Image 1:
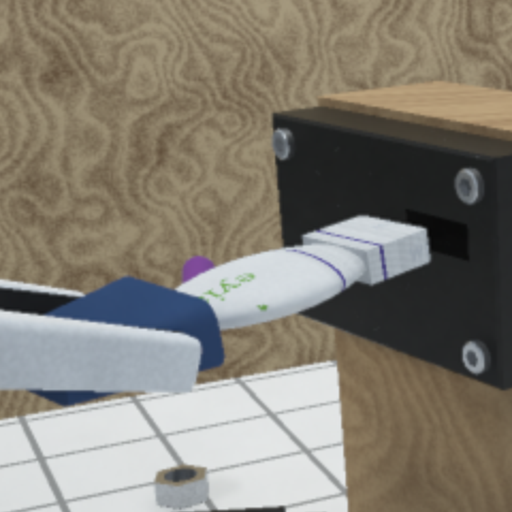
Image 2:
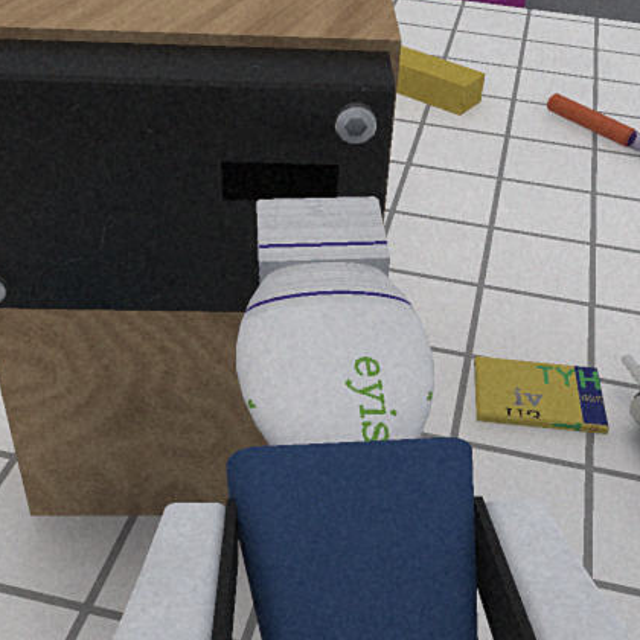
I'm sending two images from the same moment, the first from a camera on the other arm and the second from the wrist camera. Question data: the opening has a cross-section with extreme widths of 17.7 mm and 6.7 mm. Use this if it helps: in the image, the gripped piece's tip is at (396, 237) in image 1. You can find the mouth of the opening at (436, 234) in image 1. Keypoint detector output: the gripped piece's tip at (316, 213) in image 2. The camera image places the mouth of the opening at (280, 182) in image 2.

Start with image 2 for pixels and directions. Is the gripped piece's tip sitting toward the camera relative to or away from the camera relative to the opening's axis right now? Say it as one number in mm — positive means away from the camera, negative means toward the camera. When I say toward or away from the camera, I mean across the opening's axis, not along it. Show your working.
Image 2: leading end at (316, 213), opening at (280, 182)
Image 1: leading end at (396, 237), opening at (436, 234)
Let g be the gap along the axis, d the offset away from image 2's camera, and s the offset to the right in image 2
s ≈ 5.3 mm
In image 2 it looks 4.2 mm out along the axis: 0.51 g + 0.86 d - 0.03 s = 4.2
In image 1 it looks 6.7 mm out along the axis: 0.8 g + 0.16 d - 0.57 s = 6.7
Solving: g = 12.6 mm, d = -2.4 mm
Final answer: -2.4

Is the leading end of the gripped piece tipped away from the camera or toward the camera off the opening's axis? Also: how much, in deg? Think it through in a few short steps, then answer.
Leading end at (316, 213)
50 mm back along its center line: (355, 519)
If it were straight, that would be at (327, 491)
The difference has a component of 30.9 px away from the camera
At about 6.52 px/mm, that's 30.9 / 6.52 = 4.7 mm
Its back end leans asin(4.7 / 50) = 5° that way, so its leading end points toward the camera
Final answer: toward, 5°

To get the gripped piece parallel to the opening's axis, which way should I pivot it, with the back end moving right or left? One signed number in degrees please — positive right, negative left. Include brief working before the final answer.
Leading end at (316, 213)
50 mm back along its center line: (355, 519)
If it were straight, that would be at (327, 491)
The difference has a component of 29.6 px right
At about 10.01 px/mm, that's 29.6 / 10.01 = 3.0 mm
Its back end leans asin(3.0 / 50) = 3° that way, so its leading end points left
Final answer: -3

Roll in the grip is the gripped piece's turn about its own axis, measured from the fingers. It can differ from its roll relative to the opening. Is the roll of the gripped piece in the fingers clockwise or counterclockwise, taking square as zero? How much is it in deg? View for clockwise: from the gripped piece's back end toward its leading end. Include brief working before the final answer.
Across its leading end, its midline runs from (259, 215) to (373, 212)
Square in the fingers, that would run from (259, 215) to (373, 212)
So it's rolled about 0°
Final answer: 0°
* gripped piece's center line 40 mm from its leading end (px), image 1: (195, 311)
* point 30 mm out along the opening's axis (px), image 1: (294, 266)
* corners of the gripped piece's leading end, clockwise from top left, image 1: (364, 216), (425, 228), (430, 260), (369, 246)
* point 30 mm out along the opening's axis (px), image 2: (277, 304)
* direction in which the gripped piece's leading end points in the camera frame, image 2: [-0.09, -0.69, 0.72]
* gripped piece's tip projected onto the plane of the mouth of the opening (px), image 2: (315, 168)
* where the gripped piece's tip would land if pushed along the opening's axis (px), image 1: (454, 224)

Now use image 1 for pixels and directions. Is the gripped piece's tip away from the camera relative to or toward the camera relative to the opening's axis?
toward

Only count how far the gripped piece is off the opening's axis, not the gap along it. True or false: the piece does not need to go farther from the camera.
False
